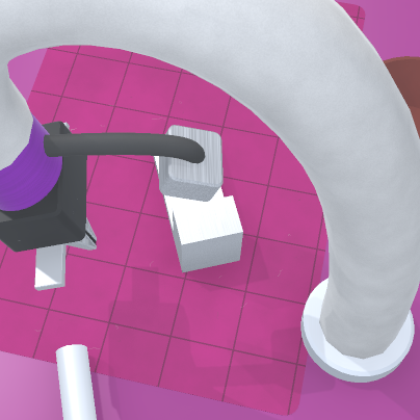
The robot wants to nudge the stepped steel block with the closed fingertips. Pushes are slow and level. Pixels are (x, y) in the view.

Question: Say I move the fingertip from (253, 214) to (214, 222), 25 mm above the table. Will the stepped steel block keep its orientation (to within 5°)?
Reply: No
